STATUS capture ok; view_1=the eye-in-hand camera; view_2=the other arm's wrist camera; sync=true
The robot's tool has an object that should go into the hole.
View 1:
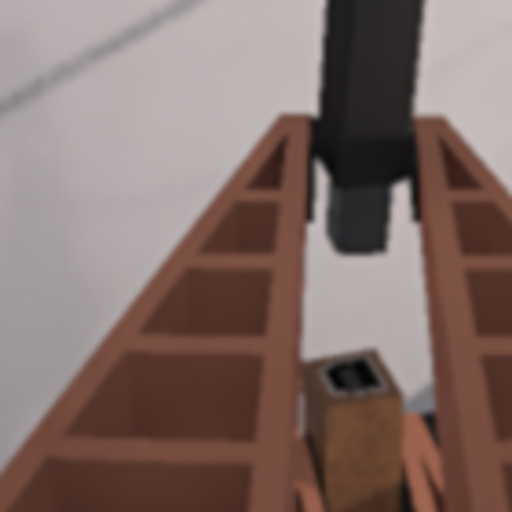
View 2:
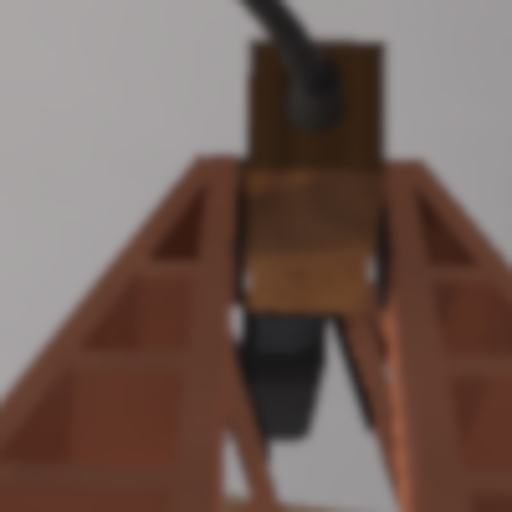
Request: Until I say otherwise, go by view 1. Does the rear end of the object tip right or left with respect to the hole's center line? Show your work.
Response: Tip at (354, 242)
30 mm back along its center line: (370, 52)
If it were straight, that would be at (356, 48)
The difference has a component of 13.4 px right
At about 7.49 px/mm, that's 13.4 / 7.49 = 1.8 mm
Its rear end leans asin(1.8 / 30) = 3° that way, so its tip points left
So: Right

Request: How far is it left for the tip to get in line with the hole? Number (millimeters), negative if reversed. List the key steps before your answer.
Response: Tip at (354, 242), hole at (351, 376)
Gap along the axis ≈ 21.4 mm
Pushed straight in, it lands at (353, 362)
Its miss has a component of 1.2 px right
Scale that way ≈ 6.61 px/mm
Offset = 1.2 / 6.61 = 0.2 mm
So: 0.2

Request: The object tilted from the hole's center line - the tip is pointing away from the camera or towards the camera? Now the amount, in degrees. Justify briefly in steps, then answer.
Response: If it were straight, the object would be seen about 60° from end-on
It's seen about 58° from end-on
Its rear end leans 60 - 58 = 2° towards the camera, so its tip points away from the camera
So: Away, 2°

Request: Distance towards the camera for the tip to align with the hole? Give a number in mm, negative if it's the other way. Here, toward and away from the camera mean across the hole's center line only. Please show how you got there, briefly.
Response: View 1: tip at (354, 242), hole at (351, 376)
View 2: tip at (291, 288), hole at (306, 255)
Let g be the gap along the axis, d the offset away from view 1's camera, and s the offset to the right in view 1
s ≈ 0.2 mm
In view 1 it looks 19.3 mm out along the axis: 0.81 g + 0.59 d = 19.3
In view 2 it looks 4.1 mm out along the axis: 0.33 g - 0.88 d + 0.35 s = 4.1
Solving: g = 21.3 mm, d = 3.4 mm
So: 3.4
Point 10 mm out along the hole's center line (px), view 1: (352, 321)
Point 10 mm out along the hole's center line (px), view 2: (304, 284)
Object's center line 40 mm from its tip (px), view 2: (274, 394)
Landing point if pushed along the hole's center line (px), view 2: (294, 226)
